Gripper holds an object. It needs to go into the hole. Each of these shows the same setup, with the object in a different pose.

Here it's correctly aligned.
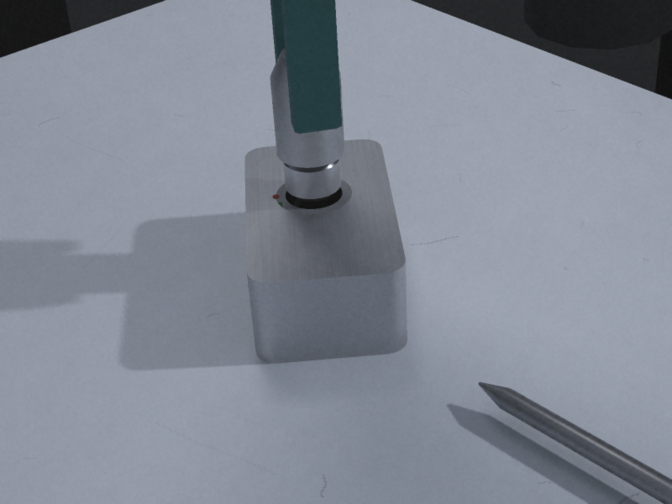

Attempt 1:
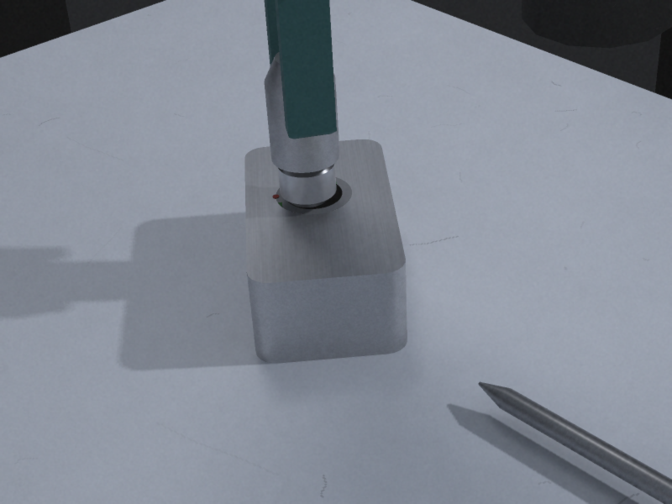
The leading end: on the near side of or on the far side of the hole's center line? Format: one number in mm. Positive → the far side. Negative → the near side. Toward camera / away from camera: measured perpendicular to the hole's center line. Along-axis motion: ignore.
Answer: -3.8

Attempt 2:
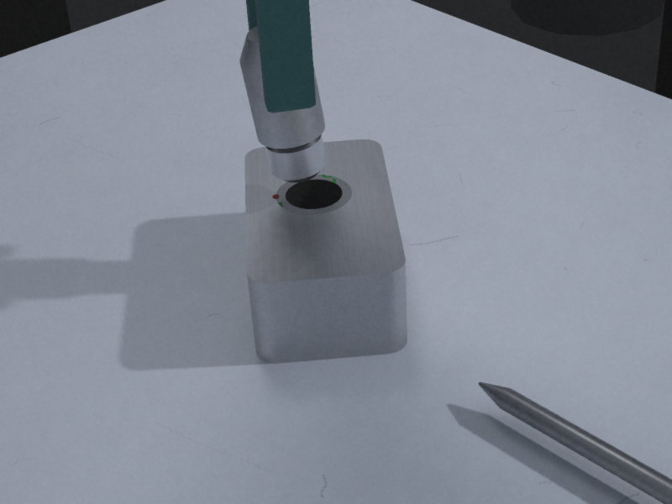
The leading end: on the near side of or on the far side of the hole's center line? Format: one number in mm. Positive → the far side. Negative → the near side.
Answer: -1.5

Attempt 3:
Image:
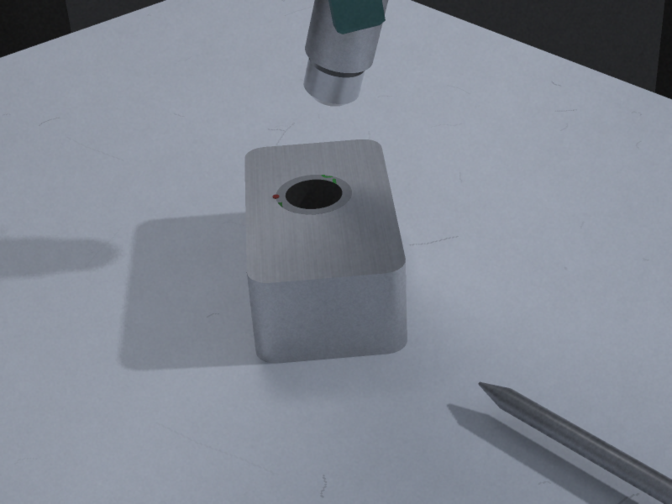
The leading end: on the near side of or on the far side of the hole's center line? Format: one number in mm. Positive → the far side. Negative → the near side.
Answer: +9.1

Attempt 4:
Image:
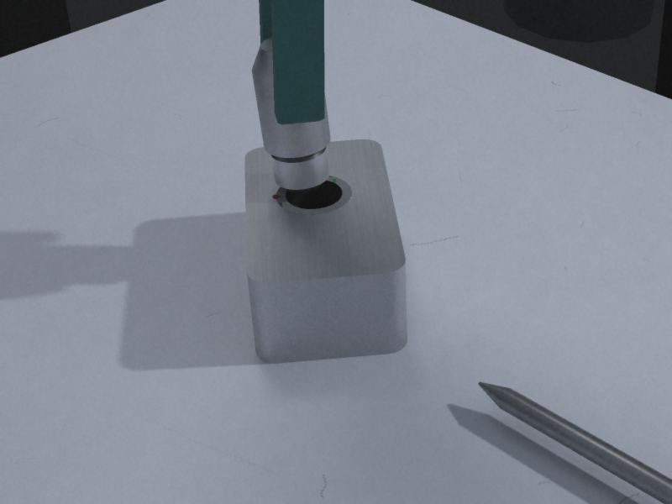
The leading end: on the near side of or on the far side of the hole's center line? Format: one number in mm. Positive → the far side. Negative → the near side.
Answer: +4.1

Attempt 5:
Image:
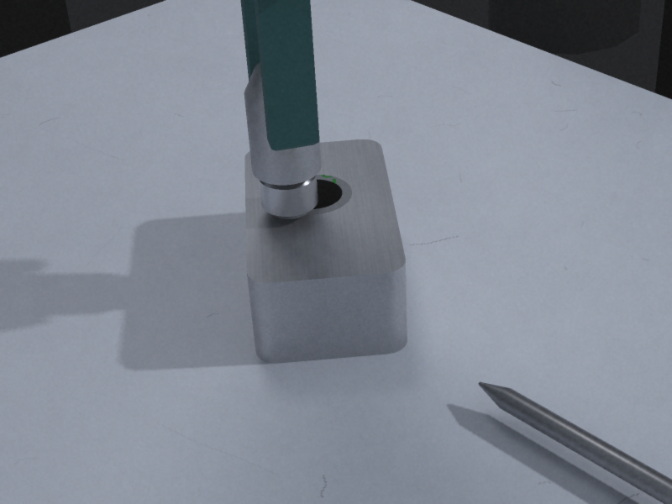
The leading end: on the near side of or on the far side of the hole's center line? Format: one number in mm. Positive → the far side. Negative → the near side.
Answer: -9.1

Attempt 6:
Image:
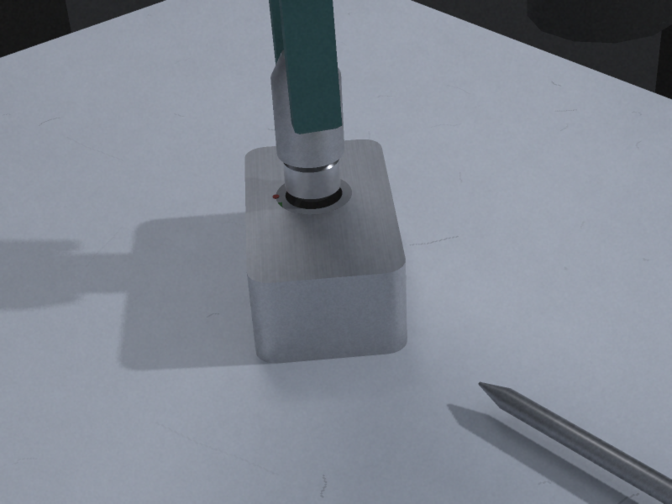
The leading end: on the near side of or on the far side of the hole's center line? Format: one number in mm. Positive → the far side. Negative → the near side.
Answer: +0.1

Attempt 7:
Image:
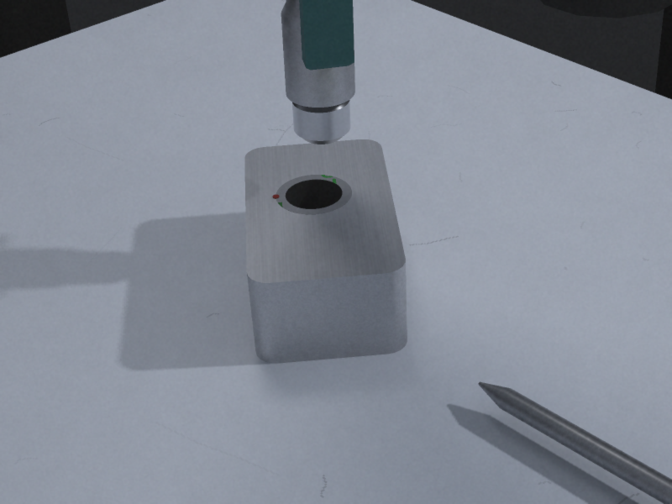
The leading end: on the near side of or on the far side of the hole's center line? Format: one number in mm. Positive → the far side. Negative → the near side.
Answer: +2.5
